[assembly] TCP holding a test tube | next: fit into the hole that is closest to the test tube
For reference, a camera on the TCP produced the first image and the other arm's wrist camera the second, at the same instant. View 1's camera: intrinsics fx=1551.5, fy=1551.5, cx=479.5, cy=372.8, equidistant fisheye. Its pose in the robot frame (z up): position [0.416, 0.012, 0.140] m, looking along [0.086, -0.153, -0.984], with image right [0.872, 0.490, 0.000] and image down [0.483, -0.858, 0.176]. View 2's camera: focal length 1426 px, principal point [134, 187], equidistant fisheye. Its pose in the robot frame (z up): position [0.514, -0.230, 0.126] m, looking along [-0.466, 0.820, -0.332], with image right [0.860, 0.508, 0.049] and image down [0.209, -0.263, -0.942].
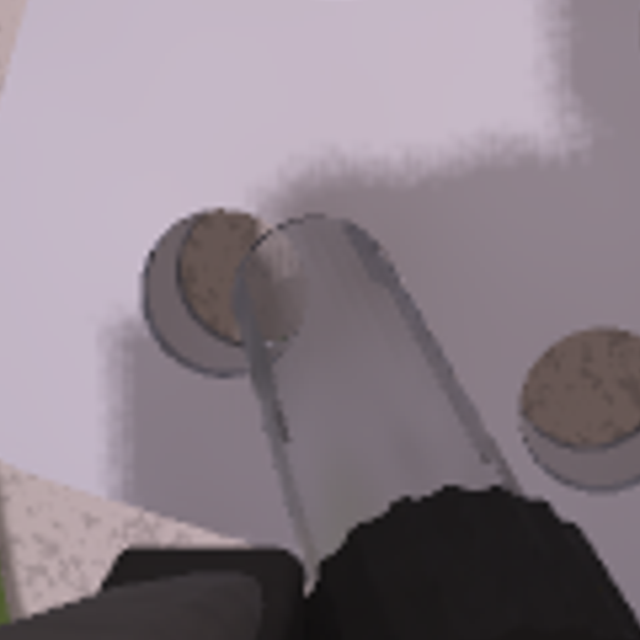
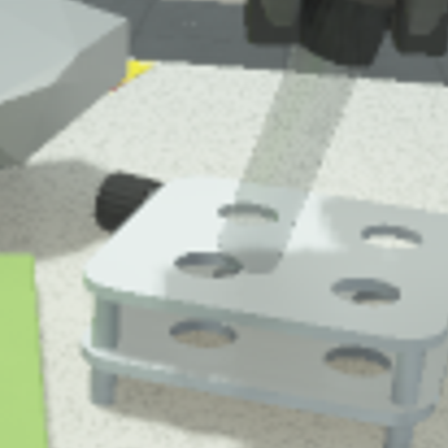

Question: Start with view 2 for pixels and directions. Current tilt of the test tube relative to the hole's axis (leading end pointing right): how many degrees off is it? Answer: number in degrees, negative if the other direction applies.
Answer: -15

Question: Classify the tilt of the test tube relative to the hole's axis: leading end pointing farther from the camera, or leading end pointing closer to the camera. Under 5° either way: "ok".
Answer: farther

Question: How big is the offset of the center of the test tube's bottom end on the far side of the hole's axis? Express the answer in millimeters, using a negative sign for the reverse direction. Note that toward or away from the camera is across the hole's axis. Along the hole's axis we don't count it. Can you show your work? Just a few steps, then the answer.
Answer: Leading end at [246, 255], hole at [208, 264]
Gap along the axis ≈ 1.9 mm
Pushed straight in, it lands at [245, 265]
Its miss has a component of 2.0 px farther from the camera
Scale that way ≈ 2.04 px/mm
Offset = 2.0 / 2.04 = 1.0 mm
Answer: 1.0

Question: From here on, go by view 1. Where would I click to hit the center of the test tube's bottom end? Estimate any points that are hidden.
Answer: [312, 290]

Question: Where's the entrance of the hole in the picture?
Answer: [223, 294]

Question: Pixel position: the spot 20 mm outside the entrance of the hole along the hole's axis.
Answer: [170, 334]

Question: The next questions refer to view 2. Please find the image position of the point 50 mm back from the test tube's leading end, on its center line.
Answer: [341, 25]

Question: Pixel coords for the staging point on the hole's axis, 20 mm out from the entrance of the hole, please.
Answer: [215, 162]

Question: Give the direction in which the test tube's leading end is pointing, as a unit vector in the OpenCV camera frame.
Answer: [-0.28, 0.80, 0.53]

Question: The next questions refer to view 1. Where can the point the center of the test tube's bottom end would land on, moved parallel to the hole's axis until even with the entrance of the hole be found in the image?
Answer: [314, 286]
